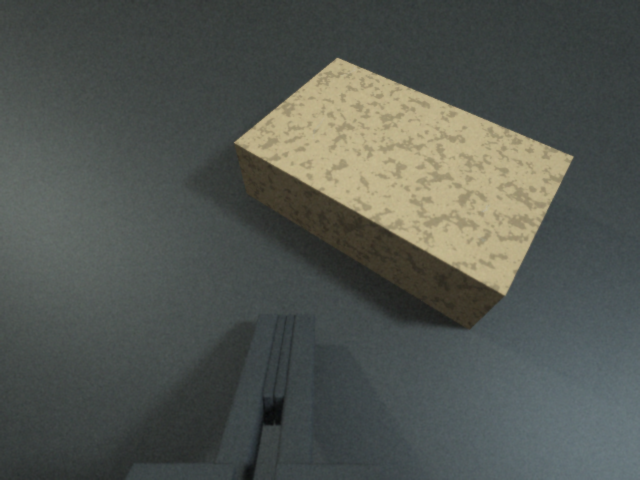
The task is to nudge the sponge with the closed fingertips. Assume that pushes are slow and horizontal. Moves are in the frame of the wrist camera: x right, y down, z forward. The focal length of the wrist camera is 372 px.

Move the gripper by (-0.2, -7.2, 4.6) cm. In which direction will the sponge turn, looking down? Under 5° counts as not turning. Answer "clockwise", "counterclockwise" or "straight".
clockwise
